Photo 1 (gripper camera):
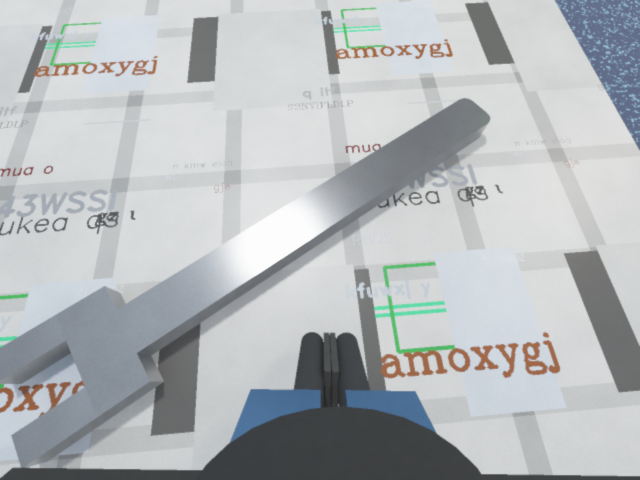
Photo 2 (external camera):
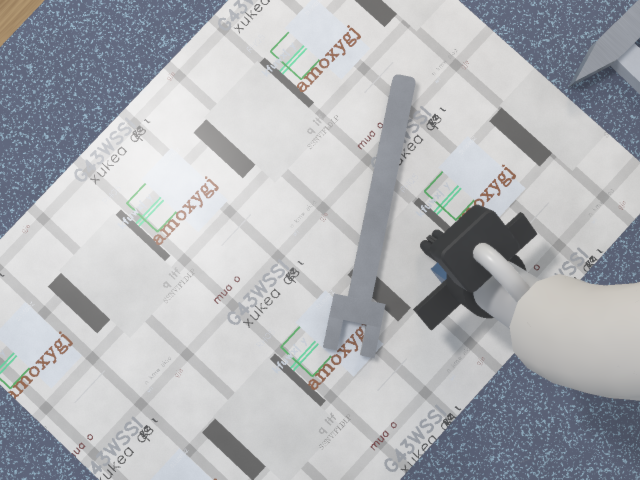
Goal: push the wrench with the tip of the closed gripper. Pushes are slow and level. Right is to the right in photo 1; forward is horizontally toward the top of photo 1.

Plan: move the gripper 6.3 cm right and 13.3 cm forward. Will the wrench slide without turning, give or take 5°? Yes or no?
No

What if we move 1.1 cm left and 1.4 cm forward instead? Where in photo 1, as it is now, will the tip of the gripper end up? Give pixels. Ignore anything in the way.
[303, 316]

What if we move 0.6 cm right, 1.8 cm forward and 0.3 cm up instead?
[342, 306]

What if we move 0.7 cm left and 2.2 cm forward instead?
[311, 297]
